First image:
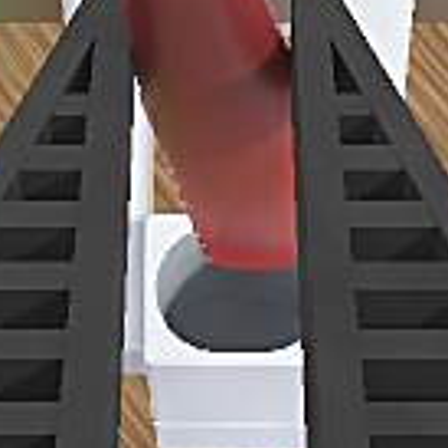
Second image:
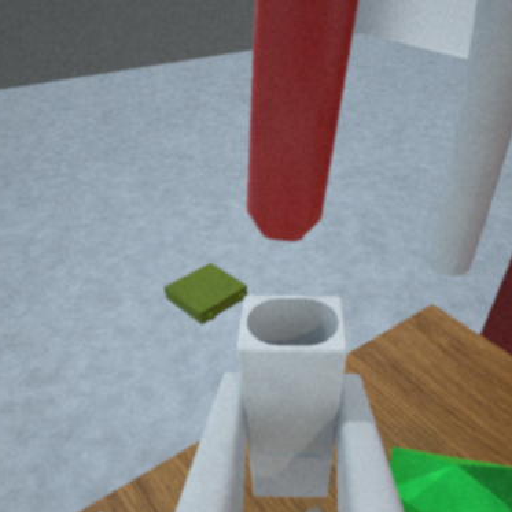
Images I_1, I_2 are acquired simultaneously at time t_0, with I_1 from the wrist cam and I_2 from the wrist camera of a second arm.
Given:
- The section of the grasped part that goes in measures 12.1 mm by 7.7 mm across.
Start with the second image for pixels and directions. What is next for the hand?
Tilt the grasped part's rear end 5.6° left, pivoting on its leading end. Then guide it straight in.
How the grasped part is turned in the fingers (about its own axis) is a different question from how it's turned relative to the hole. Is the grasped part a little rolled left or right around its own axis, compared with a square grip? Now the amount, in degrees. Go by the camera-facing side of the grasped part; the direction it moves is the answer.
0.0°
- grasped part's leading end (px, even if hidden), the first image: [264, 238]
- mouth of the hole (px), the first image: [241, 288]
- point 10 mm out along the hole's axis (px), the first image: [242, 265]
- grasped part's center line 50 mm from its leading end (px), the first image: [214, 70]
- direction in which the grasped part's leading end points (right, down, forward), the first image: [0.10, 0.30, 0.95]
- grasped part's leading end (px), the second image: [282, 232]
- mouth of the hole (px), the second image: [292, 320]
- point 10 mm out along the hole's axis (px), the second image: [293, 280]
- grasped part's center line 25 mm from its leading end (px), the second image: [300, 63]
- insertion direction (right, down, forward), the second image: [-0.01, 0.72, 0.69]
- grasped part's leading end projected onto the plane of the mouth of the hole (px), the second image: [282, 321]
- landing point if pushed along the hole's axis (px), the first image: [259, 286]
